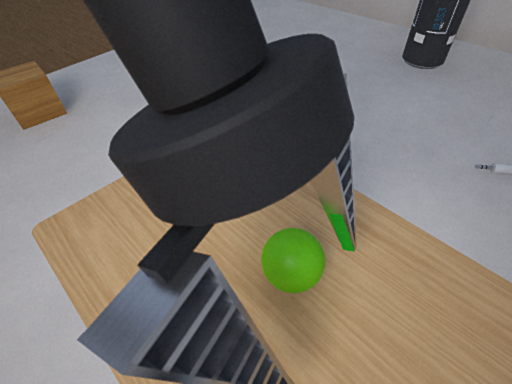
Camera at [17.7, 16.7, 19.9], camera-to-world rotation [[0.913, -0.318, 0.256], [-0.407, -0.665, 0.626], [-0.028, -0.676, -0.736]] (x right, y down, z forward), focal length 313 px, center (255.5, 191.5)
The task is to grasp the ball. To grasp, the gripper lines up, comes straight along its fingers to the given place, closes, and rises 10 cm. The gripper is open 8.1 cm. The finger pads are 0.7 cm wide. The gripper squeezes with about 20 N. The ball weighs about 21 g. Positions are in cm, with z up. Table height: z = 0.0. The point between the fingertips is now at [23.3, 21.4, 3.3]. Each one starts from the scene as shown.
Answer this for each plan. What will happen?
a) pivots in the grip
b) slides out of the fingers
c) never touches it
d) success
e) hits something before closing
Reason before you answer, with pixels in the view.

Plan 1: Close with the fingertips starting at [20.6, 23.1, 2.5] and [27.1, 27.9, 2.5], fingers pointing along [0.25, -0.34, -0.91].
Open fingertips: [264, 309] and [318, 210]
Their height above the table: 2.5 cm
Way in: clear.
The fingers overlap it by 1.6 cm from their tips.
Width at the pads: 3.9 cm
Once gripped, the pads press on it about 10° from head-on.
Weight: about 21 g
Center of mass: [292, 259]
The pads can hold that.
Answer: d

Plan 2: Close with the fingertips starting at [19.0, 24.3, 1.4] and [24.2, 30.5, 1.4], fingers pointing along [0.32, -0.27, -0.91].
Open fingertips: [232, 309] and [266, 208]
Their height above the table: 1.4 cm
Way in: clear.
Between the pads: nothing. They close 0.5 cm to the side of it.
Answer: c

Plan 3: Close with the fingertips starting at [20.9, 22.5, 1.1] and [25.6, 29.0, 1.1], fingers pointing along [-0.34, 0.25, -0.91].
Open fingertips: [273, 325] and [292, 217]
Their height above the table: 1.1 cm
Way in: clear.
The fingers overlap it by 3.1 cm from their tips.
Width at the pads: 4.0 cm
Once gripped, the pads press on it head-on.
Weight: about 21 g
Center of mass: [292, 259]
The pads can hold that.
Answer: d
